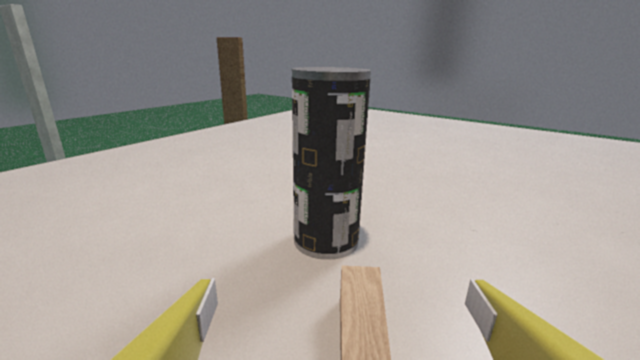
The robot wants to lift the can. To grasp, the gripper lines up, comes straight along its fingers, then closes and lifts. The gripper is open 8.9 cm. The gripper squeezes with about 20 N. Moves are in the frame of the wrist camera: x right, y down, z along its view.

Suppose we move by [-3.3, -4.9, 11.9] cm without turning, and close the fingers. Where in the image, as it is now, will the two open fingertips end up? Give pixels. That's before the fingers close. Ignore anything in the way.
[223, 166] and [347, 167]

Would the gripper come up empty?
Yes.

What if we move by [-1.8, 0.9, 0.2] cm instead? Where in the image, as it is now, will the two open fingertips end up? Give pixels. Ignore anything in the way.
[168, 315] and [416, 315]

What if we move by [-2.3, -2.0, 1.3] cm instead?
[169, 228] and [394, 229]
